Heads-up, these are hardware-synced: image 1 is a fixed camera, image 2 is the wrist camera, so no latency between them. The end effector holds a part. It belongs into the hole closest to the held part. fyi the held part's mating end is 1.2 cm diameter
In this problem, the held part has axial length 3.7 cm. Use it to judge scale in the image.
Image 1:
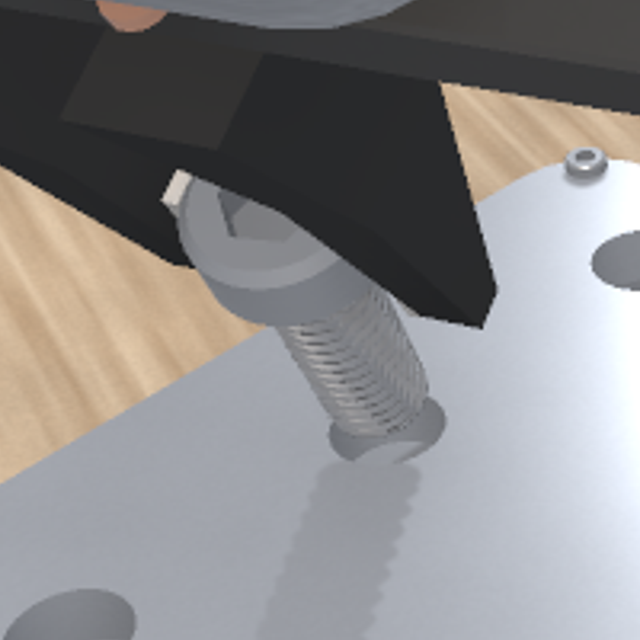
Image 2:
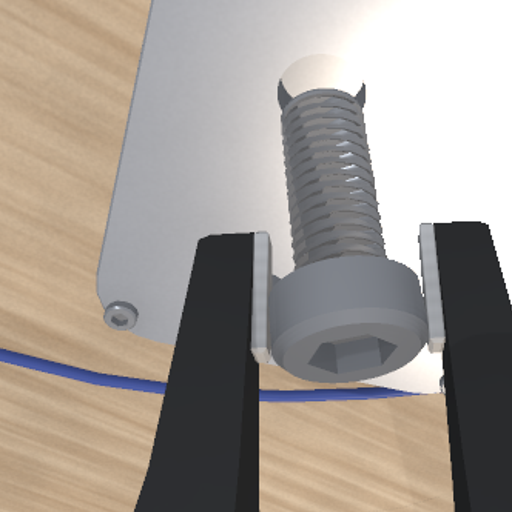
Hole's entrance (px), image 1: (387,427)
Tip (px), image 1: (377,394)
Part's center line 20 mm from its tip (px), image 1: (325,297)
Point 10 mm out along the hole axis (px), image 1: (371,357)
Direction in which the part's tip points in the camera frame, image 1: [0.07, 0.45, 0.89]
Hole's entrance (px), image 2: (321,94)
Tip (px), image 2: (321,113)
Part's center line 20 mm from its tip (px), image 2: (336,230)
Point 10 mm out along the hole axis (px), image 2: (321,128)
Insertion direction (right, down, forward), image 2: [-0.05, -0.53, 0.85]
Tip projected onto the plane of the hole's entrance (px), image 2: (322,97)
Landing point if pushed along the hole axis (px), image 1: (385,429)
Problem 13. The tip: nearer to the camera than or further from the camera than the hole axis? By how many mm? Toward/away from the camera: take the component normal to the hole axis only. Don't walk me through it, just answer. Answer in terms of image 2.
0 mm
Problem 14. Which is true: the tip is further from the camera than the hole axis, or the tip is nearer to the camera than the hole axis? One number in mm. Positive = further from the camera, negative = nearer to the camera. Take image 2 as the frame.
0
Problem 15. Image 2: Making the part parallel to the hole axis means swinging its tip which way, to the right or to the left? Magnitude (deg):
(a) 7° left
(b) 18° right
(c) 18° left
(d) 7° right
d
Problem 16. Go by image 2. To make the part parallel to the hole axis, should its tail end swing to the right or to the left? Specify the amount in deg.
Left, 7°
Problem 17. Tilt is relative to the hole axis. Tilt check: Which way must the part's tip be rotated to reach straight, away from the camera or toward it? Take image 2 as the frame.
The tip must be rotated 20° away from the camera.
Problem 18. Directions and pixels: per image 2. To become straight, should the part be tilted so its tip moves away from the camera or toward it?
It should be tilted so its tip moves away from the camera.
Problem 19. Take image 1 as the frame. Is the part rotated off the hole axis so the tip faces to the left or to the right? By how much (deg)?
Right, 9°
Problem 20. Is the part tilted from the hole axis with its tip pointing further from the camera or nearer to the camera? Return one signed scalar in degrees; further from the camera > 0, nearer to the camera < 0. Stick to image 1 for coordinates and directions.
20
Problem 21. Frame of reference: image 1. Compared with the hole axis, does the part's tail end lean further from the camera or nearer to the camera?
Nearer
